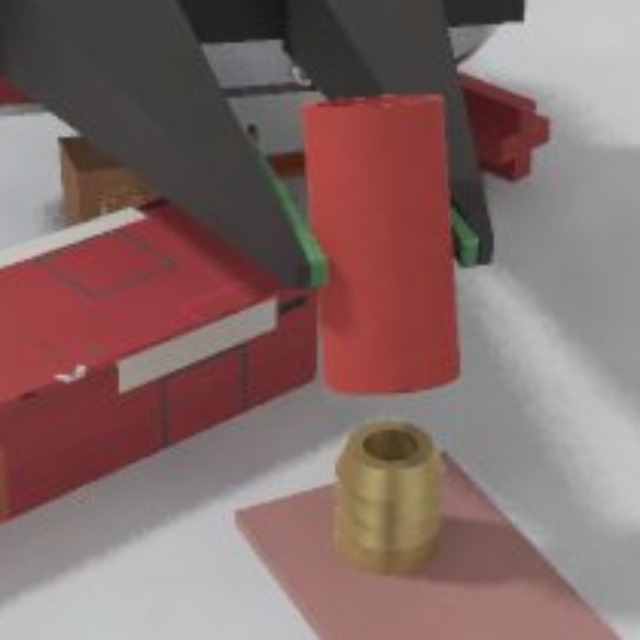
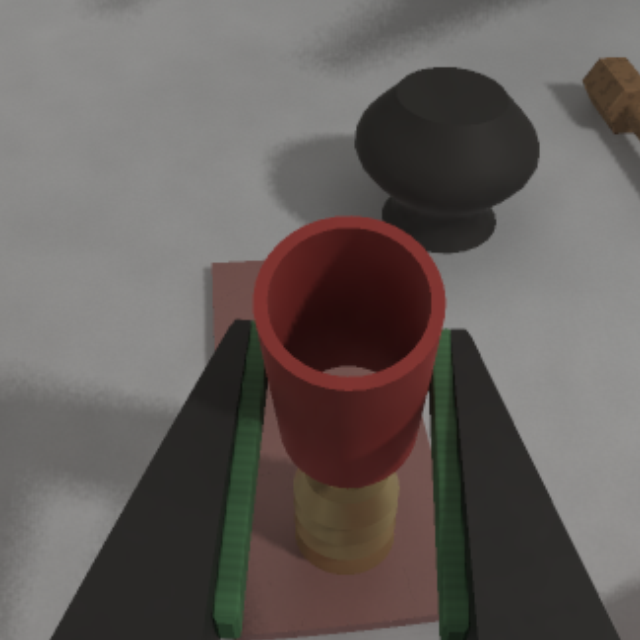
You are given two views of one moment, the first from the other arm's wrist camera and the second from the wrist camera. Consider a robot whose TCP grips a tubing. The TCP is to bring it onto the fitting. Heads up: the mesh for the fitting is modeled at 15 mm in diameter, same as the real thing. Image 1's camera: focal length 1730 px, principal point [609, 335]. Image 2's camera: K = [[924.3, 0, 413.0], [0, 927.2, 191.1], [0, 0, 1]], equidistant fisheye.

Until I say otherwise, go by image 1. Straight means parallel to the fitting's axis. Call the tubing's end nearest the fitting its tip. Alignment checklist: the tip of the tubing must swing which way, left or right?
left
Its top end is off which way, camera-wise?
Away from the camera.
